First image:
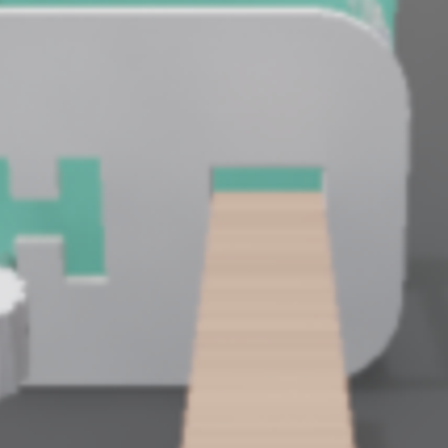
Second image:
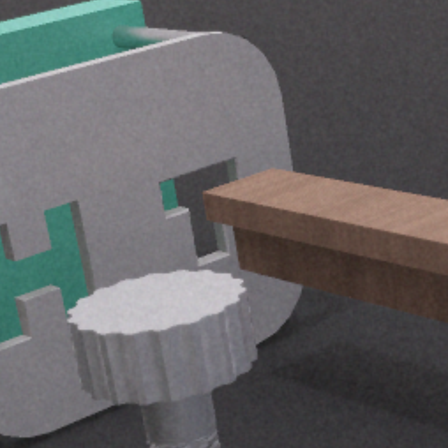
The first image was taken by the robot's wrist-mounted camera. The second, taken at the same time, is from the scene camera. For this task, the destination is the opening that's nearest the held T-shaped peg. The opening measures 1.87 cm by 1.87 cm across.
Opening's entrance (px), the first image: (268, 221)
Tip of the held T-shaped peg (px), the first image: (267, 244)
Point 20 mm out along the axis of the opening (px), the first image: (268, 261)
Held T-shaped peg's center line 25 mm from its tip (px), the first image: (267, 301)
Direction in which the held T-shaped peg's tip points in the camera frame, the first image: [0.00, -0.38, 0.93]
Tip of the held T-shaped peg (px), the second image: (245, 222)
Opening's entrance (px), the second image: (206, 215)
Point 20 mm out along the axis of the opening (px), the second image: (267, 229)
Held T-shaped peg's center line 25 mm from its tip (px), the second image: (326, 241)
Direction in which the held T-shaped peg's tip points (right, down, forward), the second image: [-0.69, -0.19, 0.69]
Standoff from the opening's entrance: 12.9 mm
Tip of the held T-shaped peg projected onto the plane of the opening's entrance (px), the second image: (206, 213)
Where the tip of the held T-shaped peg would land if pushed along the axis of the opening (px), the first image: (267, 219)
